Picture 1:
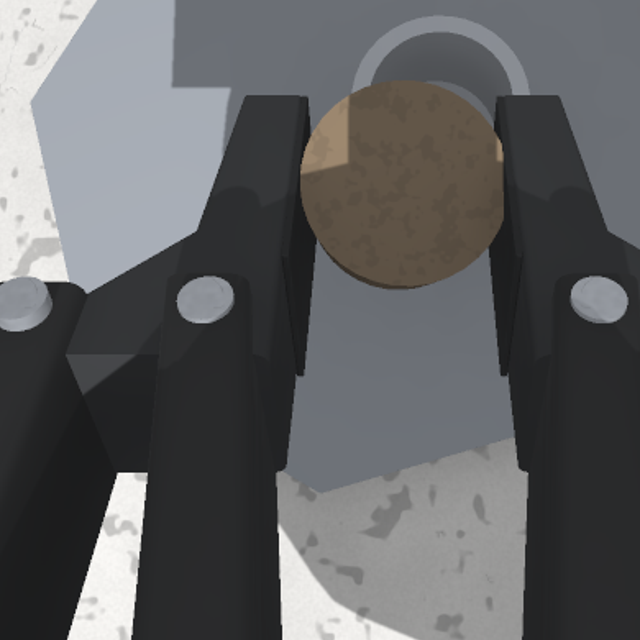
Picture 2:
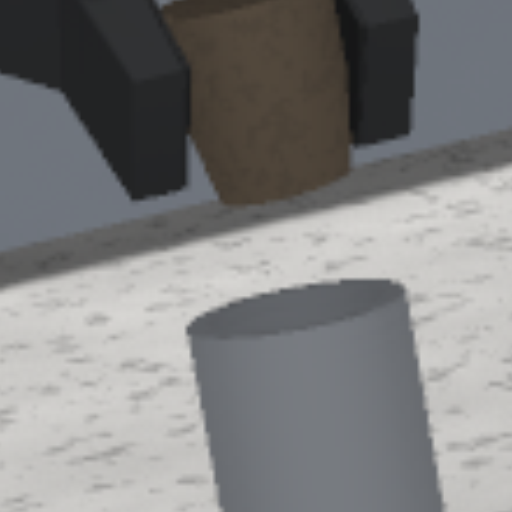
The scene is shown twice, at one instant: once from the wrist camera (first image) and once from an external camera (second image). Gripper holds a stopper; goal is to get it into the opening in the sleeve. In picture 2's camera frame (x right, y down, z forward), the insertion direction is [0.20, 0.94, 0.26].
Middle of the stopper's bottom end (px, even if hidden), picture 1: [392, 218]
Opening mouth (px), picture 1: [440, 100]
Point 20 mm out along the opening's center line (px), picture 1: [447, 52]
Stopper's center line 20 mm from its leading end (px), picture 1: [403, 186]
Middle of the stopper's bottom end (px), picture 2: [286, 185]
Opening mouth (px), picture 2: [295, 308]
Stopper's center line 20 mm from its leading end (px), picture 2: [243, 17]
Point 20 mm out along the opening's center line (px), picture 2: [263, 133]
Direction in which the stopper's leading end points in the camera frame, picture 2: [0.26, 0.92, 0.28]
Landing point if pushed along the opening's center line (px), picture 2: [302, 273]
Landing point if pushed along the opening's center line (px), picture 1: [392, 230]

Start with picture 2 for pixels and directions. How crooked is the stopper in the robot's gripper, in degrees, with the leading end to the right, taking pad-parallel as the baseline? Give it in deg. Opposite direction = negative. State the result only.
4.0

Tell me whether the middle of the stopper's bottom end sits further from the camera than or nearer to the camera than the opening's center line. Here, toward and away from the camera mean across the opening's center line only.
Further

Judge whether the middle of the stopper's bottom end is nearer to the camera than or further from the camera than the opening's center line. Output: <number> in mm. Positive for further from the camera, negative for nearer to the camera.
19.2

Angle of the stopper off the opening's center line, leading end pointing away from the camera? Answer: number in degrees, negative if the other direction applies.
1.4

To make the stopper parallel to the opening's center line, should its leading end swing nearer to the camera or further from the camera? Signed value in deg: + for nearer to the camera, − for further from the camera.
1.4

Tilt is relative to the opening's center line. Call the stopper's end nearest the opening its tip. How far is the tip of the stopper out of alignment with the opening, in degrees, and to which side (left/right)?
3.8 degrees, right

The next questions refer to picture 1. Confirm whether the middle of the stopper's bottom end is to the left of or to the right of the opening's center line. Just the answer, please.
Left

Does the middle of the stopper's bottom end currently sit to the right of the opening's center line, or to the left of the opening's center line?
Left

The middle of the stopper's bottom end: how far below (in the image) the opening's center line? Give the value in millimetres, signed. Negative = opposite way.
18.1

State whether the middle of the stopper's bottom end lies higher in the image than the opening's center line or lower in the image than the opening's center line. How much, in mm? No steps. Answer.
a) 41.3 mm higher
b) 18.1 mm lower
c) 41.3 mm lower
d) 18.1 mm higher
b
